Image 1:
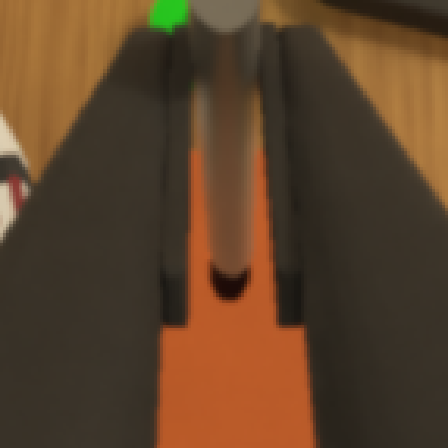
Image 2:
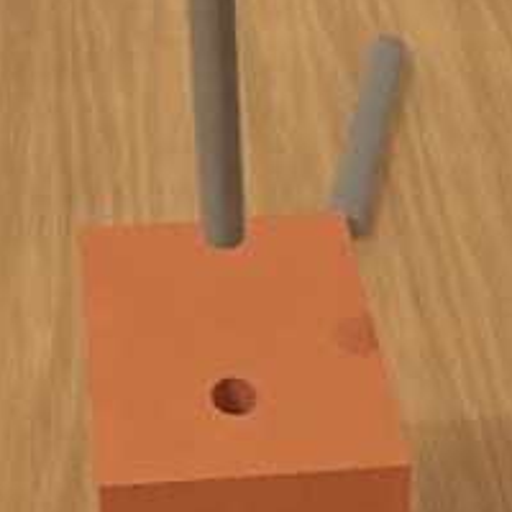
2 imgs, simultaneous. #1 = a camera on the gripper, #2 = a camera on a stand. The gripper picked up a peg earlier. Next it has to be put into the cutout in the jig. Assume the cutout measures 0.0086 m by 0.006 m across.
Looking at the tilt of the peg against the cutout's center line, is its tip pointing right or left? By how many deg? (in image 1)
left, 1.8°
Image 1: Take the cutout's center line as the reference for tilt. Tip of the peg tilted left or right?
Left
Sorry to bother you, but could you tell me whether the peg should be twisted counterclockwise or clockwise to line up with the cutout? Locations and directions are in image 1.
Clockwise
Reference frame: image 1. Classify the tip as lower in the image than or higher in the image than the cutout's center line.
lower
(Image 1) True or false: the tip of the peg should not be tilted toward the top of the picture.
False
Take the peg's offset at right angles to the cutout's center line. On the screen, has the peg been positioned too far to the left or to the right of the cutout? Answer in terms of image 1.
It has been positioned too far to the right.
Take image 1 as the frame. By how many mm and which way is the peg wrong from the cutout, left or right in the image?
1.0 mm right
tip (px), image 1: (230, 242)
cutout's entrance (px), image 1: (228, 270)
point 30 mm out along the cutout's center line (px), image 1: (219, 219)
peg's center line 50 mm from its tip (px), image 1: (226, 104)
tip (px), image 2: (222, 231)
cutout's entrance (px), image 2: (234, 395)
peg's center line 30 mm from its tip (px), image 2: (211, 23)
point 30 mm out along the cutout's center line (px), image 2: (231, 202)
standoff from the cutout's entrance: 24.9 mm
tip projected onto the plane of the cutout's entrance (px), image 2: (225, 388)
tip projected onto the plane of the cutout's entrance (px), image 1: (236, 281)
